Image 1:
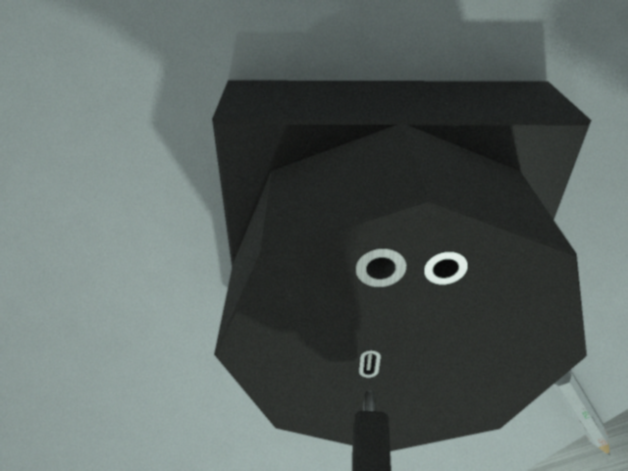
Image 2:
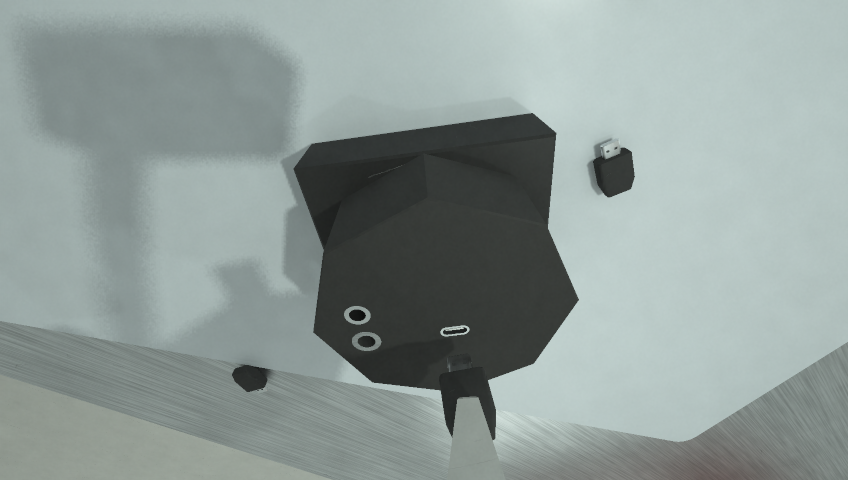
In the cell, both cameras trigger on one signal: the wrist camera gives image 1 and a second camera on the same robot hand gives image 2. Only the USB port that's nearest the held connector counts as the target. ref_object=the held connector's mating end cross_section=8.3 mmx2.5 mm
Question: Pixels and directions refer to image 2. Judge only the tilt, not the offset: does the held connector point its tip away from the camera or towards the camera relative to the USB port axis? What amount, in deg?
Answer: Towards, 4.0°

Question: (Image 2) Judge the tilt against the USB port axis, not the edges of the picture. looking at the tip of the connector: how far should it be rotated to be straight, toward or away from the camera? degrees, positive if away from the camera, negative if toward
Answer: +4.0°

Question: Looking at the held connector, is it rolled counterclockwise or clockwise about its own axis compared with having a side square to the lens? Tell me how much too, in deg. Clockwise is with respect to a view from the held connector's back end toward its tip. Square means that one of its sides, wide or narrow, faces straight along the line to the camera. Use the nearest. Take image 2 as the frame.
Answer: Clockwise, 2.8°

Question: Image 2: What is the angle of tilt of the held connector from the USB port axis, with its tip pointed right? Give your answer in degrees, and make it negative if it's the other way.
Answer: -3.6

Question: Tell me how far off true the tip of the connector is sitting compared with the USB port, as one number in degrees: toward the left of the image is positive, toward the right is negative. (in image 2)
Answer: 3.6°

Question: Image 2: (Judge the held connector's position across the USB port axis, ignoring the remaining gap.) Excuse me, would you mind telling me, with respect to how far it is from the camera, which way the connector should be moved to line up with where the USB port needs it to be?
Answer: Nearer the camera

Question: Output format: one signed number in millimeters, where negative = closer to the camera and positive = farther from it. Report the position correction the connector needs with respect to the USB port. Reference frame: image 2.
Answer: -1.1

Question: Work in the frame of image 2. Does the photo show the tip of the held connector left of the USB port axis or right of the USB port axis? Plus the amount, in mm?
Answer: Left, 0.2 mm
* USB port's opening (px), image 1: (369, 364)
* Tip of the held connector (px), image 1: (369, 399)
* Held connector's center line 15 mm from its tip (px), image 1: (370, 461)
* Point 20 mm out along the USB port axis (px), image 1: (377, 436)
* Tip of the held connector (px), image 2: (457, 356)
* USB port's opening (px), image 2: (454, 330)
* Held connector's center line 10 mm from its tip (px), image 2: (463, 384)
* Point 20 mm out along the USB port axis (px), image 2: (461, 380)
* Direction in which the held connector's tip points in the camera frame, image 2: [-0.12, -0.61, 0.79]
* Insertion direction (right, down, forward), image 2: [-0.05, -0.56, 0.83]
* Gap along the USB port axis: 10.4 mm
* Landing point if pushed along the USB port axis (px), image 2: (454, 332)
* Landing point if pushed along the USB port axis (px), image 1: (365, 363)
